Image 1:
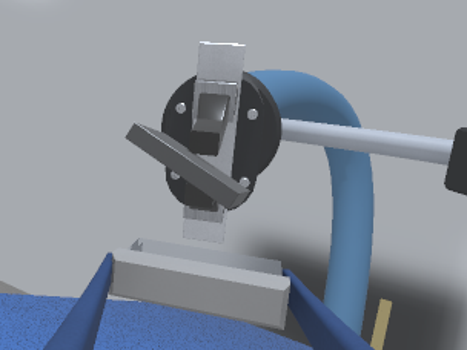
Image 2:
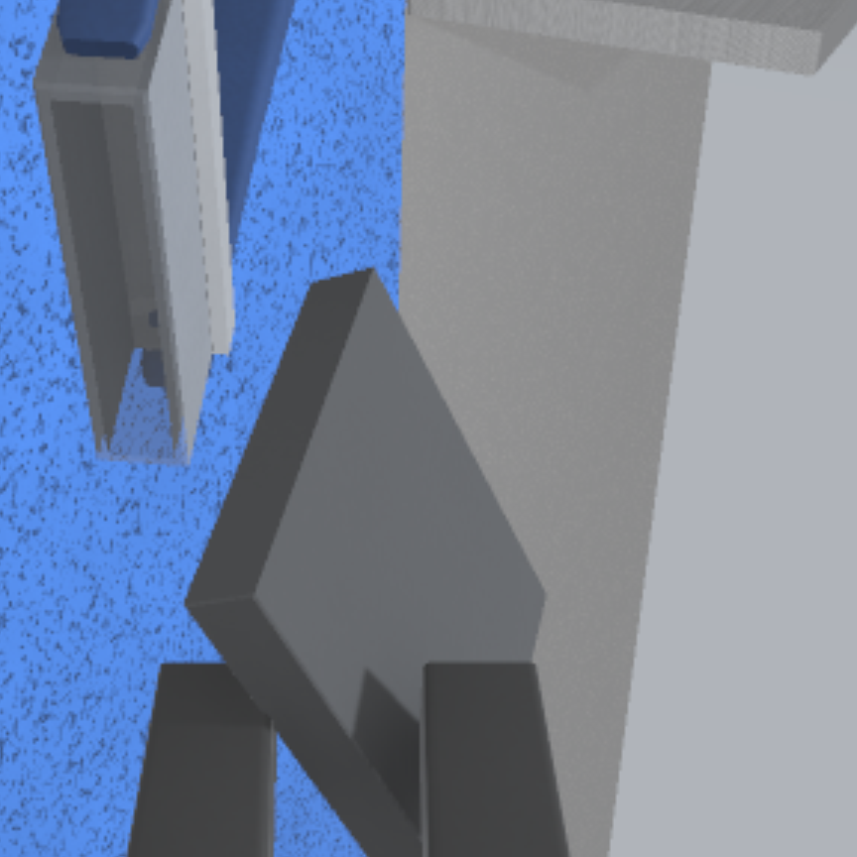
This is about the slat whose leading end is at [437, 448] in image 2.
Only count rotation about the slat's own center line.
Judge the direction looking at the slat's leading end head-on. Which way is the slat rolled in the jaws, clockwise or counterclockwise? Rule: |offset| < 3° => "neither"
Clockwise

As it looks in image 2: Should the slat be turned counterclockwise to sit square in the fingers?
No
